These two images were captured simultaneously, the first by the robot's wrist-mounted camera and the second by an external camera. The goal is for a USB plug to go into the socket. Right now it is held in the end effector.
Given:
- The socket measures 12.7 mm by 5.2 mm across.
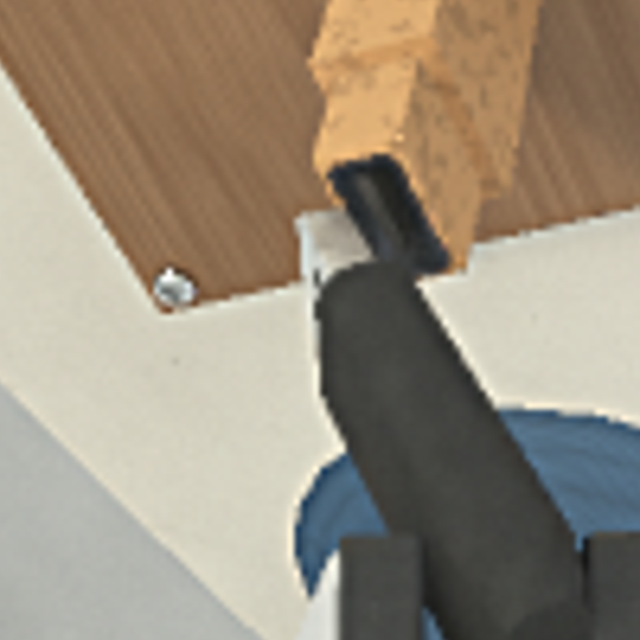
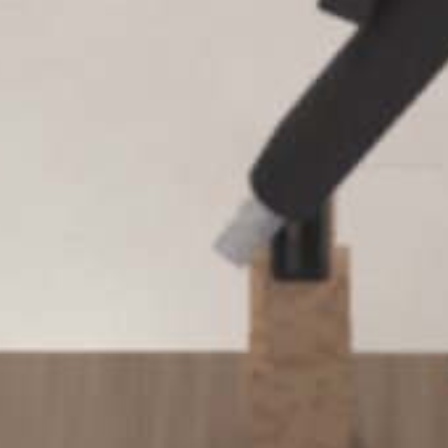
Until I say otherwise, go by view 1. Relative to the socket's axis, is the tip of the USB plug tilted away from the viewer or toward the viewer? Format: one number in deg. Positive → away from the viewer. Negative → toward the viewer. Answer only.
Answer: 15.6
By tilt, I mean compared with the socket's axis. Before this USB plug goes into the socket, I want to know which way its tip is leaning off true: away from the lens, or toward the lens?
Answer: Away from the lens
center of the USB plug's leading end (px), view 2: [243, 229]
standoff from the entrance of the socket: 2.8 mm
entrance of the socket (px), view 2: [300, 236]
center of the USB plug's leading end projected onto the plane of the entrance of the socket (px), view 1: [330, 245]
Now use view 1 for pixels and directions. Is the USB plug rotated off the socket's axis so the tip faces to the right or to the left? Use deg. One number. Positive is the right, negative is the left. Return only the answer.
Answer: -24.5
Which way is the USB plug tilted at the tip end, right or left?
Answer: Left
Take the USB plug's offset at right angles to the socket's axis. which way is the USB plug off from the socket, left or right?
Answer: left
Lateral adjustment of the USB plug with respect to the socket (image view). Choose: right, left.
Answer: Right
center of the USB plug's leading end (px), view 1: [325, 265]
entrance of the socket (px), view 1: [390, 219]
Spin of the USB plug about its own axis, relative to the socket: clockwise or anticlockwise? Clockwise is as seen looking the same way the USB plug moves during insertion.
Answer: clockwise
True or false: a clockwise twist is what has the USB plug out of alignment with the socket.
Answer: True
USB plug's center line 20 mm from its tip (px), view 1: [395, 390]
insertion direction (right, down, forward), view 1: [0.13, -0.66, 0.74]
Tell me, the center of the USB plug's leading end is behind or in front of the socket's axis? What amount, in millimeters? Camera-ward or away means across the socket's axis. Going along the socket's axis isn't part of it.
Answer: 4.9 mm behind
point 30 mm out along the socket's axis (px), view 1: [332, 467]
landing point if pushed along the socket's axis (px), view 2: [244, 245]
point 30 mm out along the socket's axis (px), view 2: [302, 55]
